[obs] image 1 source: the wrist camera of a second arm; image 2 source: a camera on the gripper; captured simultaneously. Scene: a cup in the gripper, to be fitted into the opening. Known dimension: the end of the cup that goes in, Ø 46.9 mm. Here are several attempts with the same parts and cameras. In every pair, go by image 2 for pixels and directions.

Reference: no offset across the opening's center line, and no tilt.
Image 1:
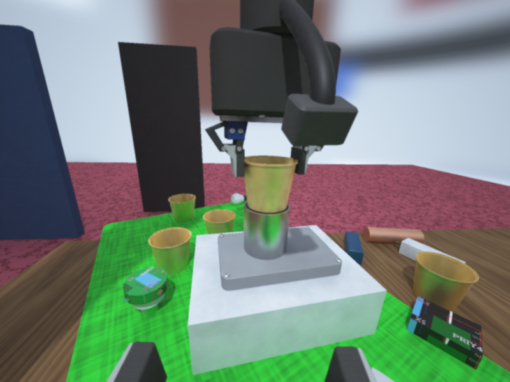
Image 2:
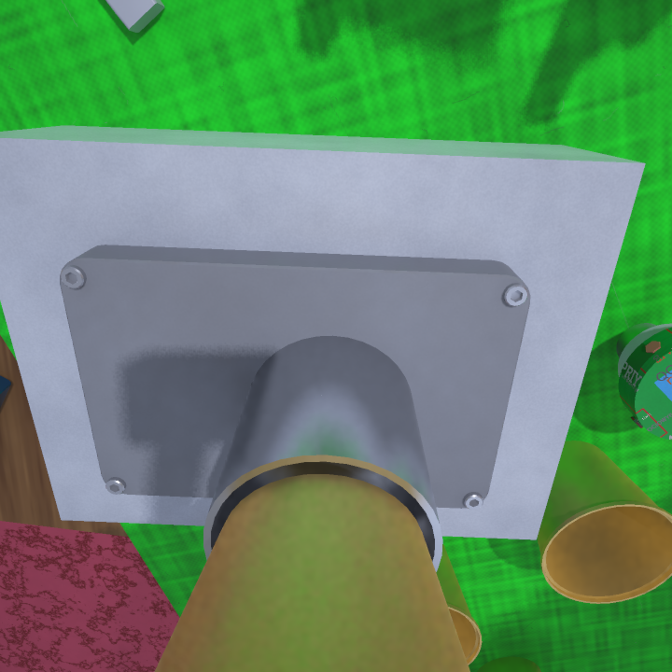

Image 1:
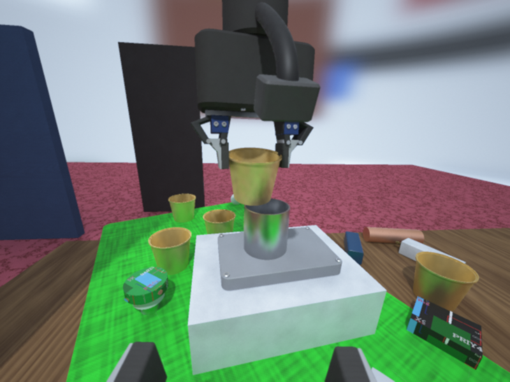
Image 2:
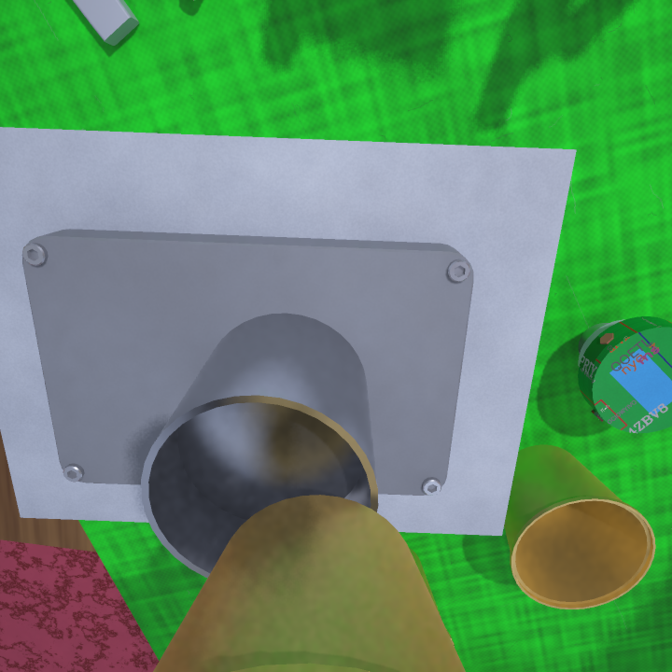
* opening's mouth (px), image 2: [259, 501]
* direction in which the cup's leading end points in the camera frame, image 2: [0.00, -0.21, 0.98]

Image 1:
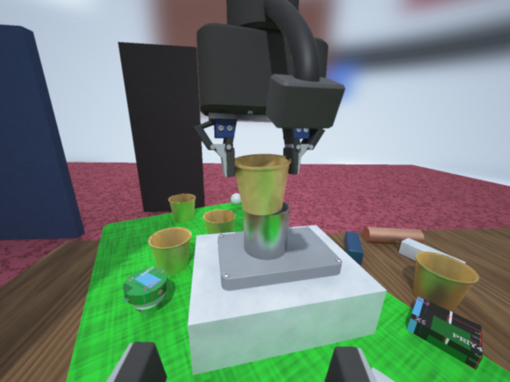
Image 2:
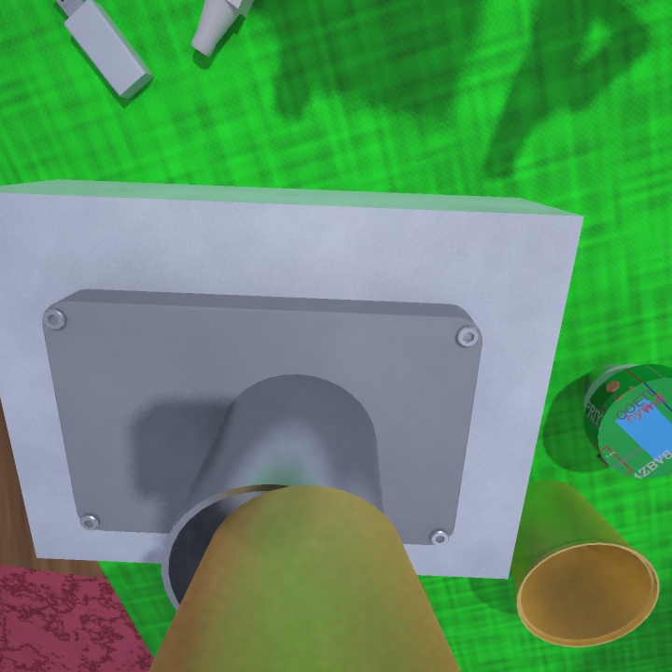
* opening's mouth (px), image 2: [275, 579]
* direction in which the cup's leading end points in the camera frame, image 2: [-0.05, -0.30, 0.95]
